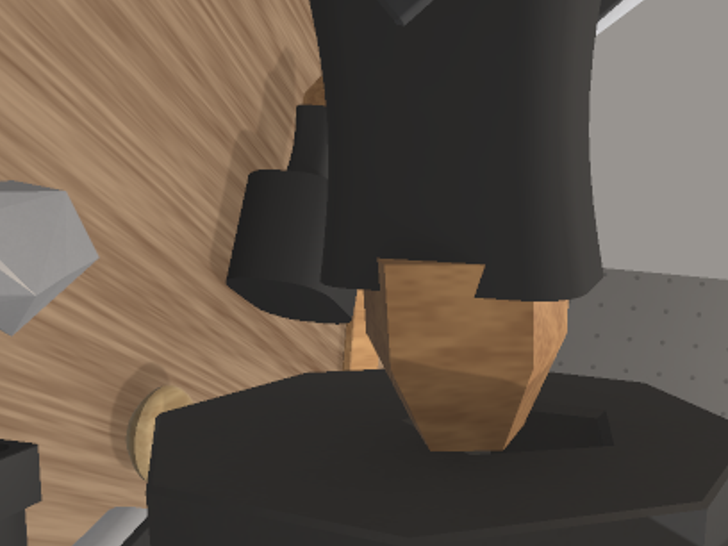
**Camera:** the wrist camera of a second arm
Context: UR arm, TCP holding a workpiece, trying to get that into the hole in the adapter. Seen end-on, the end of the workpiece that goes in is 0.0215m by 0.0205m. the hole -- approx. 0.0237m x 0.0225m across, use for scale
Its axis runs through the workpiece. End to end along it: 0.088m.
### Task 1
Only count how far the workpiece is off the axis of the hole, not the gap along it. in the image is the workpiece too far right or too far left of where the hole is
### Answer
too far left
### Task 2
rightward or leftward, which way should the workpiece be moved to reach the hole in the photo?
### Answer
rightward
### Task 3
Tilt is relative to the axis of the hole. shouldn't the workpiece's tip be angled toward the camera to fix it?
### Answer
yes
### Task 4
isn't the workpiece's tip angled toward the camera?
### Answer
no
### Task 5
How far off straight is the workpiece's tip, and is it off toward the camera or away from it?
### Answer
6°, away from the camera
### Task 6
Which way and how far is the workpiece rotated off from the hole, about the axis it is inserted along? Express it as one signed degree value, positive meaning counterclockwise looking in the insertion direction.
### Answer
-15°
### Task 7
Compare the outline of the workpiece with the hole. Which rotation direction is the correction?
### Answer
Counterclockwise
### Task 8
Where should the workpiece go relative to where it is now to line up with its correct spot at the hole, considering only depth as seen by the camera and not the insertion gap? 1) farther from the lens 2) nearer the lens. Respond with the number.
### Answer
1
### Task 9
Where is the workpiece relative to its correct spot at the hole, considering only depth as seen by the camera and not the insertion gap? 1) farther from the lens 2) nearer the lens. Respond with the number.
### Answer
2
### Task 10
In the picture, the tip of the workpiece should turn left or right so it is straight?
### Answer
left
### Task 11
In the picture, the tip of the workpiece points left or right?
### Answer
right
